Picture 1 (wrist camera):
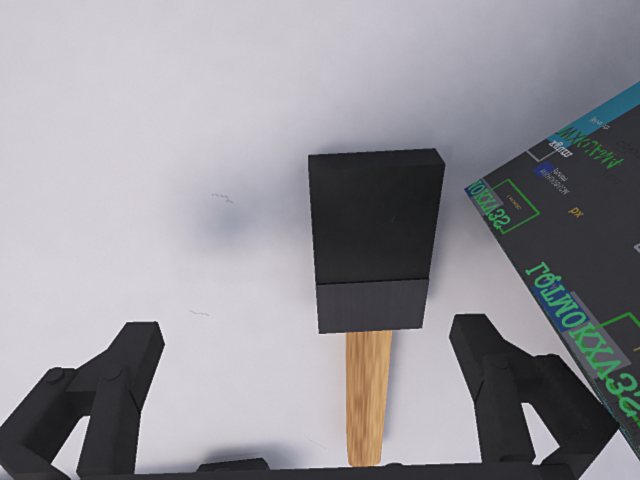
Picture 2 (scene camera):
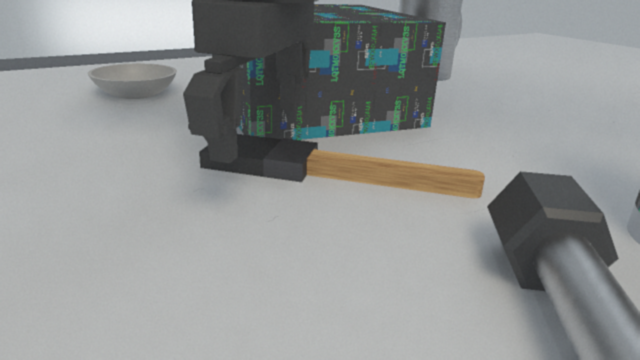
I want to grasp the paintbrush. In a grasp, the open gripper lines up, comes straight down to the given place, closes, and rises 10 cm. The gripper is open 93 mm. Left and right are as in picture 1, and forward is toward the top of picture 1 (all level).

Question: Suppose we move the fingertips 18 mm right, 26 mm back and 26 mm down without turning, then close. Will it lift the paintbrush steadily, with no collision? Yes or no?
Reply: Yes
